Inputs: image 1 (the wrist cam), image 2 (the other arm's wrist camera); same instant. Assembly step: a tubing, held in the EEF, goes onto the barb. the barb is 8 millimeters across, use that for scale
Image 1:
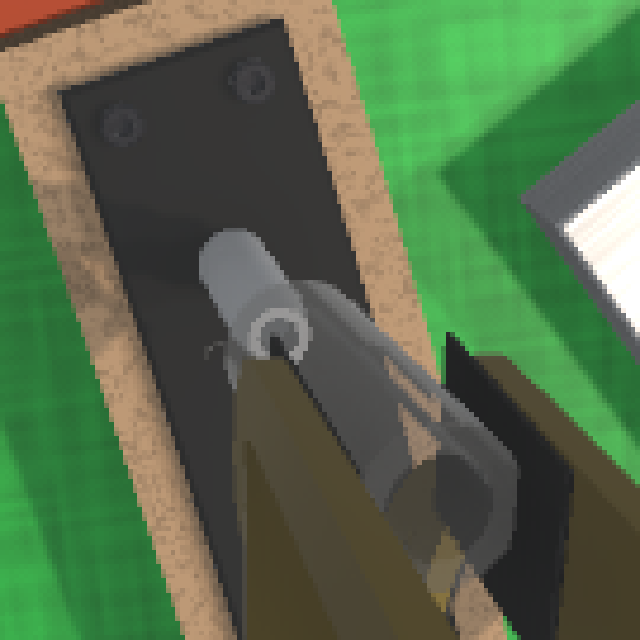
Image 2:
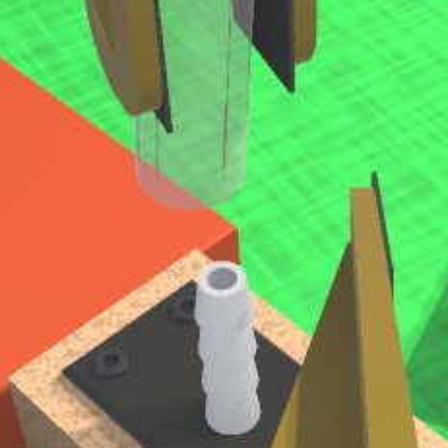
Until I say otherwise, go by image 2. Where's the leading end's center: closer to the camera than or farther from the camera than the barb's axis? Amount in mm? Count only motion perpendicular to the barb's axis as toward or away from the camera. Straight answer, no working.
farther, 3.0 mm
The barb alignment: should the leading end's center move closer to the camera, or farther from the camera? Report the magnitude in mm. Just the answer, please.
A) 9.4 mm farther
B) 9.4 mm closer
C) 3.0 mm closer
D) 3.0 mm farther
C
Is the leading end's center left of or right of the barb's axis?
left
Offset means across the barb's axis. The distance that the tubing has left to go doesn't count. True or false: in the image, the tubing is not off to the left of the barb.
False
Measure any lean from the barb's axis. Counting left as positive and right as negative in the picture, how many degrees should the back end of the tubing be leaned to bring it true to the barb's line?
4.8°
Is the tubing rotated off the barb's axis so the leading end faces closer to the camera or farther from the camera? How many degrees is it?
closer, 1.5 degrees
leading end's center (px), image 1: (295, 349)
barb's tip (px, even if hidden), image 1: (279, 338)
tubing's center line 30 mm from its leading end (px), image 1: (399, 465)
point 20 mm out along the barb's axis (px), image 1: (318, 402)
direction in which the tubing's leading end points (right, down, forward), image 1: [-0.09, -0.33, 0.94]
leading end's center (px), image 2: (190, 175)
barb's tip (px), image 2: (221, 278)
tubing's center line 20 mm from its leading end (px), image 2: (192, 41)
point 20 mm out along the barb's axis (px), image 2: (212, 166)
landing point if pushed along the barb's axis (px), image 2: (199, 264)
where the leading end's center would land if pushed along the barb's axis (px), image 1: (265, 301)
